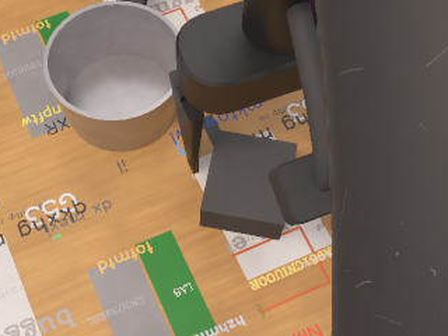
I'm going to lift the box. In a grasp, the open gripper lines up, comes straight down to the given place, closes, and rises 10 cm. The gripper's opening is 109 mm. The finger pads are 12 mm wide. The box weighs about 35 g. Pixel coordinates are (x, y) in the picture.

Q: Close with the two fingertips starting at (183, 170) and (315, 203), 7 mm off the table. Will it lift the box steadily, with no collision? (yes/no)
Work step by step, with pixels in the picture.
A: Way in: clear.
The fingers overlap it by 24 mm from their tips.
Width at the pads: 64 mm
Once gripped, the pads press on it about 5° from head-on.
Weight: about 35 g
Center of mass: (248, 185), 3 mm horizontally from the middle of where it's gripped
The pads can hold that.
Answer: yes
